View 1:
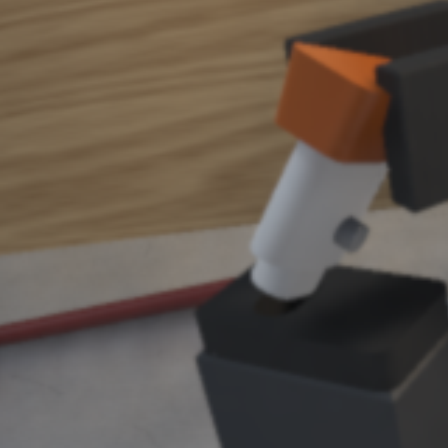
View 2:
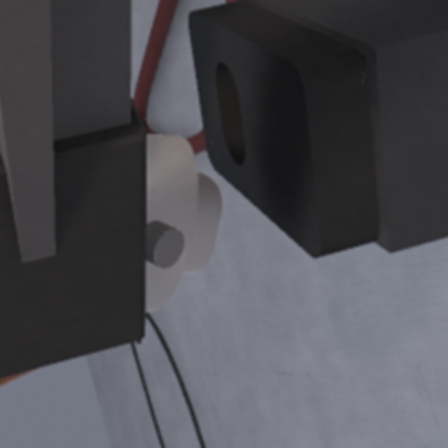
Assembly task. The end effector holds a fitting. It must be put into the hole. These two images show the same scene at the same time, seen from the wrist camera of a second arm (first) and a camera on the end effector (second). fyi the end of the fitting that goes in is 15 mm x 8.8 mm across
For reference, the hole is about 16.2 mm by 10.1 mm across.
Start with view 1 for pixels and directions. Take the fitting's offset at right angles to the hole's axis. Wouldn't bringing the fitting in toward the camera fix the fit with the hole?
No

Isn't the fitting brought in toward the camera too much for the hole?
Yes

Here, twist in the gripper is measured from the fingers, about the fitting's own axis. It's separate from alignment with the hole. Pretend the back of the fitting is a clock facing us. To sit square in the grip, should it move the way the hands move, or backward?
It should move the way the hands move, 31°.

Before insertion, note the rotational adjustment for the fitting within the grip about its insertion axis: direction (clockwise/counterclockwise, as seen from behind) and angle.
Clockwise, 31°

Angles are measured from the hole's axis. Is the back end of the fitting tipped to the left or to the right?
right

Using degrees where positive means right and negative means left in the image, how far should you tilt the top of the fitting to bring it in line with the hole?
-34°

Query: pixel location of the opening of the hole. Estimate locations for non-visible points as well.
(287, 295)

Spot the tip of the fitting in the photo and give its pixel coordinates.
(282, 283)

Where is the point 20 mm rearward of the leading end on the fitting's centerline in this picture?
(330, 185)

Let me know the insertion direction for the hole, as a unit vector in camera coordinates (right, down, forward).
[0.11, 0.88, 0.46]

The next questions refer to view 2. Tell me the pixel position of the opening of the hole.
(230, 114)

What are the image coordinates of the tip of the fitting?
(196, 223)

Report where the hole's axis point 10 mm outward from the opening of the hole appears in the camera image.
(167, 130)

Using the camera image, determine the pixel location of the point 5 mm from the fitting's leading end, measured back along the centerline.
(172, 224)

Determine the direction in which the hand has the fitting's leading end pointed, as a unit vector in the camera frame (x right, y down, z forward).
[0.74, -0.04, 0.68]

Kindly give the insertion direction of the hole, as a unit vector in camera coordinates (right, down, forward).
[0.95, -0.25, 0.17]

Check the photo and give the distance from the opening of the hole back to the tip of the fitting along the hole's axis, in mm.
10.3

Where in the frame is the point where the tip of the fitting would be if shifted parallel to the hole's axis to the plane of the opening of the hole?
(262, 205)

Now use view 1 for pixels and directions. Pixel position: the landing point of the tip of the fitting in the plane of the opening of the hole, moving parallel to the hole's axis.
(293, 332)

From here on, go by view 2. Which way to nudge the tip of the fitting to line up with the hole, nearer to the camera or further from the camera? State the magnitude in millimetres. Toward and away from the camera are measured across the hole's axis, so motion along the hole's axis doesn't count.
4.3 mm further

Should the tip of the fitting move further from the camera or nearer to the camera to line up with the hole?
further
